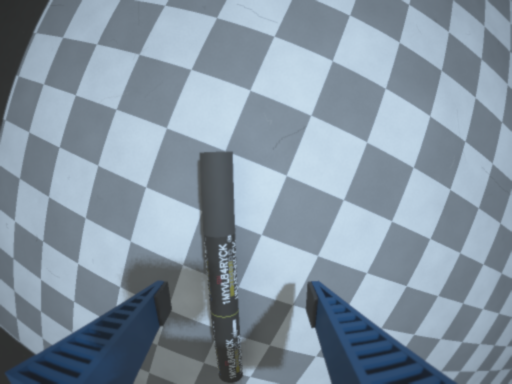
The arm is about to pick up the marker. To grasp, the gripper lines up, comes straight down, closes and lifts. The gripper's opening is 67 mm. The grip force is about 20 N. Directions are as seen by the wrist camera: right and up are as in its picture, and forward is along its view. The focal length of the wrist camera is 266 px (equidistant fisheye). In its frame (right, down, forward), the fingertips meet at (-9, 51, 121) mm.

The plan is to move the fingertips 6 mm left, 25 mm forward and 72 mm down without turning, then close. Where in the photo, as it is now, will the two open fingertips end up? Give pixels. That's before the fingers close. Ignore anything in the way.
(184, 375) and (284, 377)

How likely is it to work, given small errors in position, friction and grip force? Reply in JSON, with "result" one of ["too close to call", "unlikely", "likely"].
{"result": "too close to call"}

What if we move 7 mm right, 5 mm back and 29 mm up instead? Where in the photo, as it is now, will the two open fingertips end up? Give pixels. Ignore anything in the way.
(177, 242) and (326, 240)

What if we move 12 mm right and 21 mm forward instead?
(202, 283) and (320, 281)
